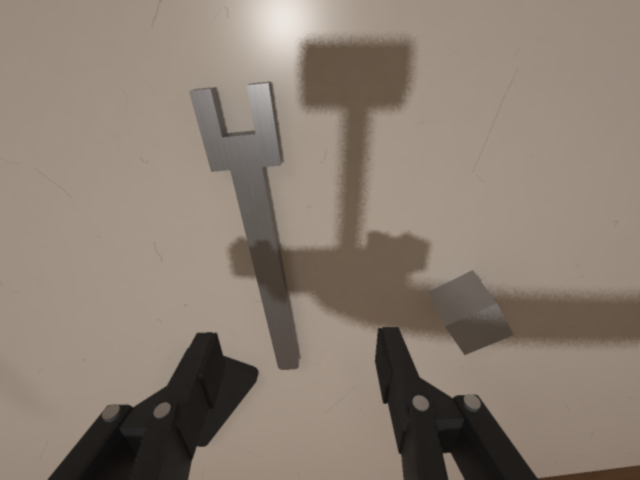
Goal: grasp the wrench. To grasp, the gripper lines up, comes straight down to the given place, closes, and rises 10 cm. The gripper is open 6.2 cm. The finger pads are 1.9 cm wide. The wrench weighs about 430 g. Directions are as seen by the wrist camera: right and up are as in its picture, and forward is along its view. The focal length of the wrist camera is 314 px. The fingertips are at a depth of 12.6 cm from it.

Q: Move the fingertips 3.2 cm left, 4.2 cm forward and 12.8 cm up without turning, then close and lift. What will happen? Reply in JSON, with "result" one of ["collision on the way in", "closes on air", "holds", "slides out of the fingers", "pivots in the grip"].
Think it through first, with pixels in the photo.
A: Open fingertips: (187, 82) and (302, 79)
Their height above the table: 0.3 cm
Way in: clear.
The fingers overlap it by 0.8 cm from their tips.
Width at the pads: 4.1 cm
Once gripped, the pads press on it head-on.
Weight: about 430 g
Center of mass: (265, 248), 10.1 cm horizontally from the middle of where it's gripped
That's more twist than the pads can resist.
Answer: {"result": "pivots in the grip"}

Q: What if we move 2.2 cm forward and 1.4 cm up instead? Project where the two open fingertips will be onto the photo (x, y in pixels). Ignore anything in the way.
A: (236, 303) and (367, 299)
